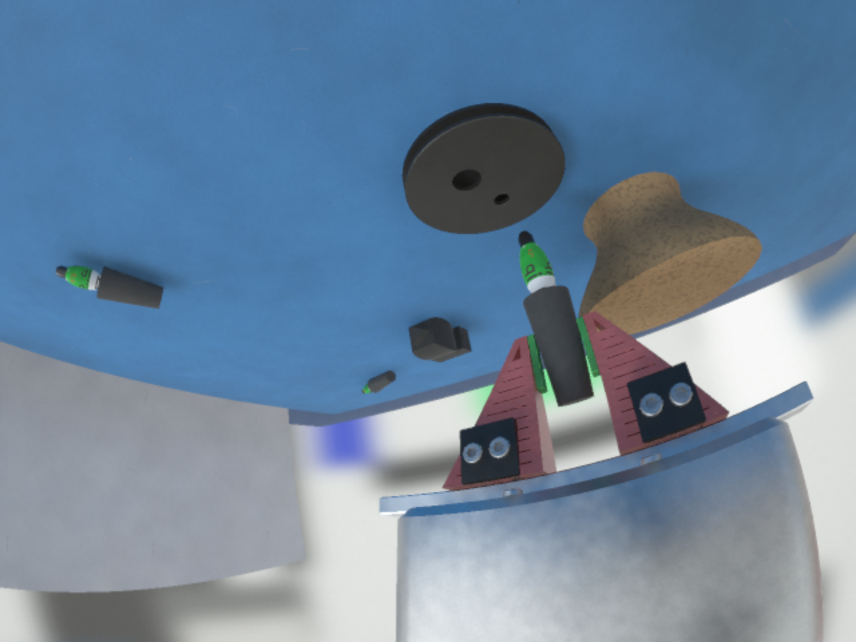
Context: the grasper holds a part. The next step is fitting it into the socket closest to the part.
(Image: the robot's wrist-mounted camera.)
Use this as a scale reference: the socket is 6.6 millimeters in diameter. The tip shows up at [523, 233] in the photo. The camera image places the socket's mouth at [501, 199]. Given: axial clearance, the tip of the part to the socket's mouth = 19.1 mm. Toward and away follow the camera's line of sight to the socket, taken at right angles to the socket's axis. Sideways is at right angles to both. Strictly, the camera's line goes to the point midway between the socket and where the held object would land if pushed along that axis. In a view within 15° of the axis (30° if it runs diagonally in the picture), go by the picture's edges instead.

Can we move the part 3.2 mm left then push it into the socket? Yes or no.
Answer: Yes. It's already straight, so go ahead.
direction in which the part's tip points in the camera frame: [-0.16, -0.91, 0.39]
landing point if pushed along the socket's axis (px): [509, 196]
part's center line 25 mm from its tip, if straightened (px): [544, 292]
